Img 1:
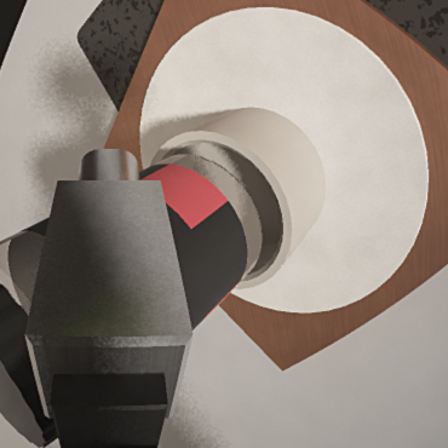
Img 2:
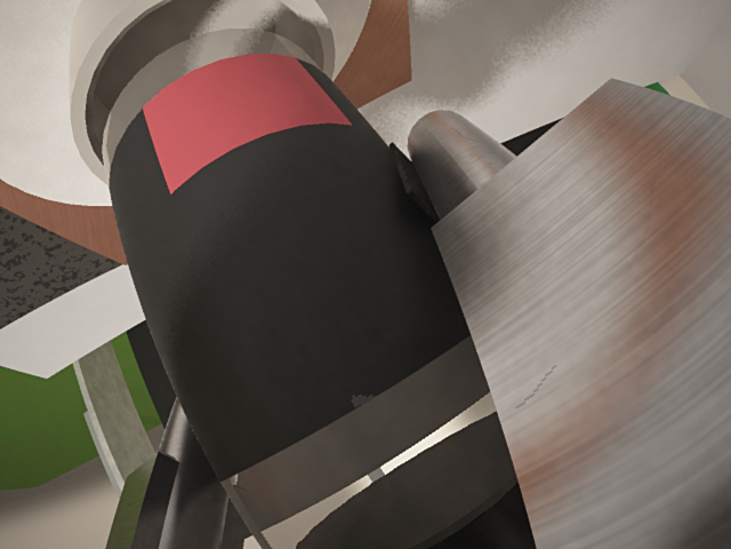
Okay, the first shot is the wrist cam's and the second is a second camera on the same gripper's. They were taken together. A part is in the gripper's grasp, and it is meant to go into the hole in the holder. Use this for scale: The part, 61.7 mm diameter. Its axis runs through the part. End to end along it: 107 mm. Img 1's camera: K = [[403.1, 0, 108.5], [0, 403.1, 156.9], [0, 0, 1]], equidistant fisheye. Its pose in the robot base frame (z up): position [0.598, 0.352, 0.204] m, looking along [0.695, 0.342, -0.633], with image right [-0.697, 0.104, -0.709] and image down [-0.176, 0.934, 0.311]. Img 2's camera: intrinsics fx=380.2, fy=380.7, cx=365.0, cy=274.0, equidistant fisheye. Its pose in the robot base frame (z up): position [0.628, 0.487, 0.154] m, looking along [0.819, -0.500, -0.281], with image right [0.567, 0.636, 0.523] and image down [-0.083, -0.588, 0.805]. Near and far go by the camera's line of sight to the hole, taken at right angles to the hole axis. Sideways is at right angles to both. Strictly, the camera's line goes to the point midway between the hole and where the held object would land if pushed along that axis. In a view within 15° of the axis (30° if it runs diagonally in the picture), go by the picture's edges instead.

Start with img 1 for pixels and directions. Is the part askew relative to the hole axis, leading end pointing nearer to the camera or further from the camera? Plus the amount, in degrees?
0°
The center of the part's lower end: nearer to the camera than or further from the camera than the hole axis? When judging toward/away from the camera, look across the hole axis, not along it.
Nearer
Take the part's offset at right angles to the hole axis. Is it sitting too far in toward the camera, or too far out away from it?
Too far in toward the camera
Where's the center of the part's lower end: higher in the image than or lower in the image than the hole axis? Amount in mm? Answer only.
Higher, 1.2 mm
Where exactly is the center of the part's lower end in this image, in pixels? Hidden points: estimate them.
(200,220)
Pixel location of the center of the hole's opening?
(211,215)
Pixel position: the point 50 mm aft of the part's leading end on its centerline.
(120,278)
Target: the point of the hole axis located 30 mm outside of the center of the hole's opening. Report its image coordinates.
(171,245)
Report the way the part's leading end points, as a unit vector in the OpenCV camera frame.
[0.71, -0.31, 0.63]
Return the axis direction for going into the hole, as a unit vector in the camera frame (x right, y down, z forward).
[0.71, -0.31, 0.63]
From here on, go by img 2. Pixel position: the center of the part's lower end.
(216,130)
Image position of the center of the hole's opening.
(211,102)
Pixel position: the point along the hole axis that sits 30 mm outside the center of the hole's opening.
(249,173)
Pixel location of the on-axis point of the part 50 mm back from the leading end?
(300,286)
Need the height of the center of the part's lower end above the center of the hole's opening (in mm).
10.4 mm
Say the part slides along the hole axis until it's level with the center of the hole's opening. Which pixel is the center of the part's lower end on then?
(205,109)
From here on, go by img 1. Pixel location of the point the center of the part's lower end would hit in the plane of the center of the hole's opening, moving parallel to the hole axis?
(213,210)
